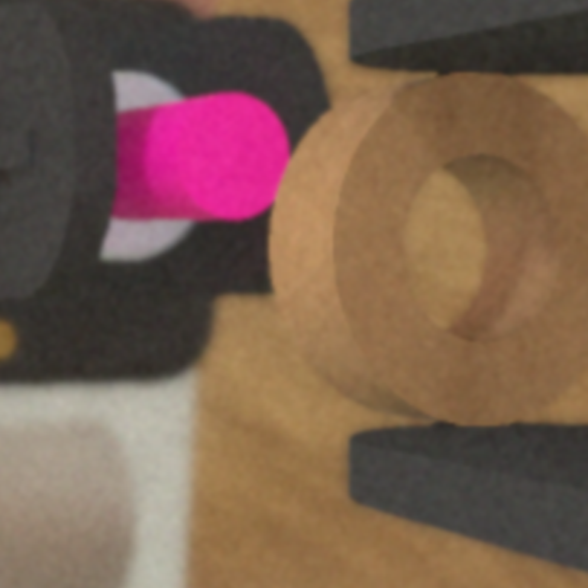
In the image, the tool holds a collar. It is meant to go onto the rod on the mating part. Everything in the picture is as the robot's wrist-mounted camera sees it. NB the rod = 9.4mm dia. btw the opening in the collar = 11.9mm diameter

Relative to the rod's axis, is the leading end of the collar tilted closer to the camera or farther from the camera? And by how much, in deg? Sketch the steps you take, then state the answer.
Leading end at (412, 249)
10 mm back along its center line: (505, 247)
If it were straight, that would be at (500, 249)
The difference has a component of 5.8 px farther from the camera
At about 13.59 px/mm, that's 5.8 / 13.59 = 0.4 mm
Its tail end leans asin(0.4 / 10) = 2° that way, so its leading end points closer to the camera
=> Closer, 2°
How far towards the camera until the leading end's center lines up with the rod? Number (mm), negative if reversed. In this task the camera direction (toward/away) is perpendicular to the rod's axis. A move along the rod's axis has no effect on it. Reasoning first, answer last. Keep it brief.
Leading end at (412, 249), rod at (233, 156)
Gap along the axis ≈ 17.7 mm
Pushed straight on, it lands at (284, 248)
Its miss has a component of 46.4 px farther from the camera
Scale that way ≈ 11.84 px/mm
Offset = 46.4 / 11.84 = 3.9 mm
=> 3.9
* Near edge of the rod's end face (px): (177, 157)
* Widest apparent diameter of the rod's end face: 125 px
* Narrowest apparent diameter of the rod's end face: 111 px
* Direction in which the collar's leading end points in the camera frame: [-0.42, 0.05, 0.91]
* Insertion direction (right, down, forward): [-0.38, 0.04, 0.93]
